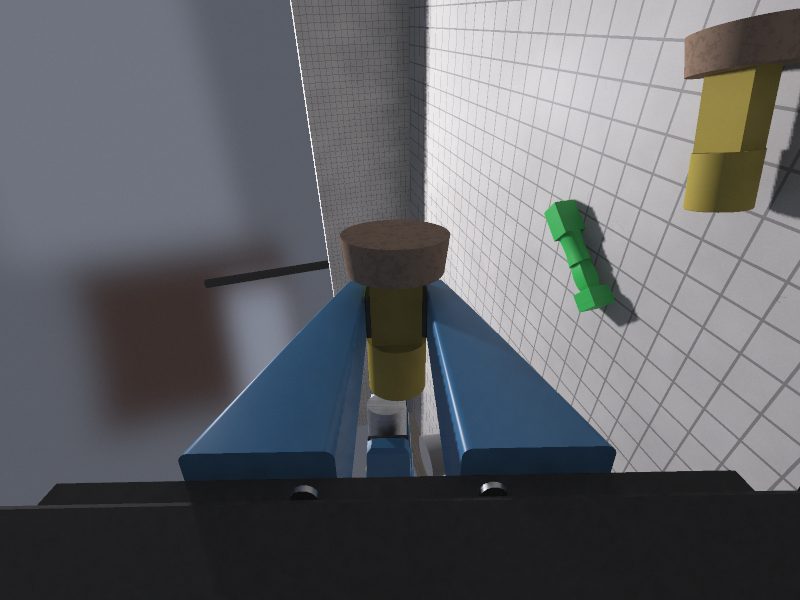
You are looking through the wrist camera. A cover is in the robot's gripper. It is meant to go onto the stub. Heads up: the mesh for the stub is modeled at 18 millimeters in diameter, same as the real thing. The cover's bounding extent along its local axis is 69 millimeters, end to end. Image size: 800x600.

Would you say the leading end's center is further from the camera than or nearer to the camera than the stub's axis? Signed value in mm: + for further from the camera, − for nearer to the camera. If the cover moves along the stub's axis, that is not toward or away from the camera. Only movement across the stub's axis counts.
-0.4
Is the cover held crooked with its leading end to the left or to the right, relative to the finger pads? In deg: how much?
0 deg
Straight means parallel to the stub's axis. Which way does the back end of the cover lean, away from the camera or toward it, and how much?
Toward the camera, 7 degrees.
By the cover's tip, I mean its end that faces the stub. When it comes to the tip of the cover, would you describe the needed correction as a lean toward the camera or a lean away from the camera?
Toward
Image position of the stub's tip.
(386, 403)
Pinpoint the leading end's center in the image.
(397, 383)
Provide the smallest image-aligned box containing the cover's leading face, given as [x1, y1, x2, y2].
[369, 367, 425, 401]
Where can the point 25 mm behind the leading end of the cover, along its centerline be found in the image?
(396, 335)
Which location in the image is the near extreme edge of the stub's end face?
(386, 414)
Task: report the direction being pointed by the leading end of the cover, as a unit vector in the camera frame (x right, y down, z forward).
[0.01, 0.90, 0.43]
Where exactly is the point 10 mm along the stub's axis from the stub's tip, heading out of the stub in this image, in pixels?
(385, 384)
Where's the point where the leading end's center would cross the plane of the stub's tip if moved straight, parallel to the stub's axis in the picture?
(397, 403)
